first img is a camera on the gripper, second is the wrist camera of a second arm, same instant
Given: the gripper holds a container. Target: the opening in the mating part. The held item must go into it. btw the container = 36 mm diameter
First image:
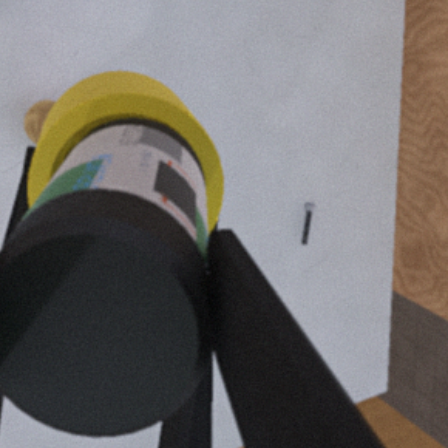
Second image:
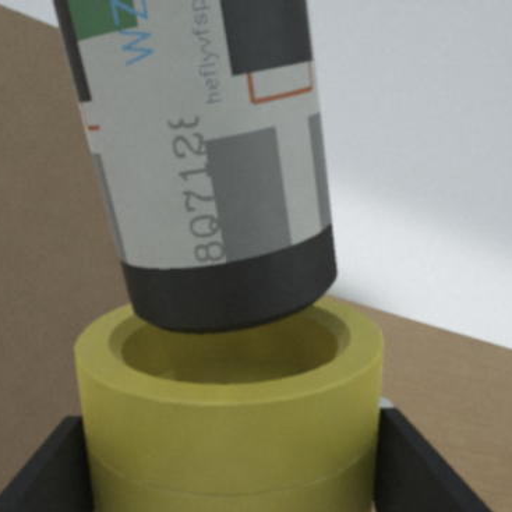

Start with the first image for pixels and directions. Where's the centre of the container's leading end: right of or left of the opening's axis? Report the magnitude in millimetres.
2 mm right
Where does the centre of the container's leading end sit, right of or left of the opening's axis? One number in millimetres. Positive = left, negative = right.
-2
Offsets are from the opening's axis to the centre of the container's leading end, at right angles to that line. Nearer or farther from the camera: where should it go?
farther
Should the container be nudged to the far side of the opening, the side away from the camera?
Yes
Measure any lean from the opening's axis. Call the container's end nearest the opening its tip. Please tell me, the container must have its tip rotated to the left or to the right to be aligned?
To the left.
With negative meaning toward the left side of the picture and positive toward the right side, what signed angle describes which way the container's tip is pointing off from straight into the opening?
+9°
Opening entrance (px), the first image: (126, 190)
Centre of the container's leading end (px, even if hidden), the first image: (134, 184)
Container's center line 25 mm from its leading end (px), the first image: (124, 217)
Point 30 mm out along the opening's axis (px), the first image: (133, 229)
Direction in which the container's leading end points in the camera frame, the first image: [0.10, -0.20, 0.97]
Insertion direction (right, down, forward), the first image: [-0.05, -0.19, 0.98]
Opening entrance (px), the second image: (230, 331)
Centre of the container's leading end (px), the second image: (236, 295)
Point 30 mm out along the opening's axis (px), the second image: (224, 151)
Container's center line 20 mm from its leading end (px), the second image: (215, 180)
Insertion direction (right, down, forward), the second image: [0.02, 0.93, 0.37]
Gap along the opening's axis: 6 mm
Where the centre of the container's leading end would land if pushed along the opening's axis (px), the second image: (236, 324)
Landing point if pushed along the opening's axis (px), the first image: (133, 178)
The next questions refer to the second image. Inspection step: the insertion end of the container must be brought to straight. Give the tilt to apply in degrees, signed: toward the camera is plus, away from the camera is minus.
2°
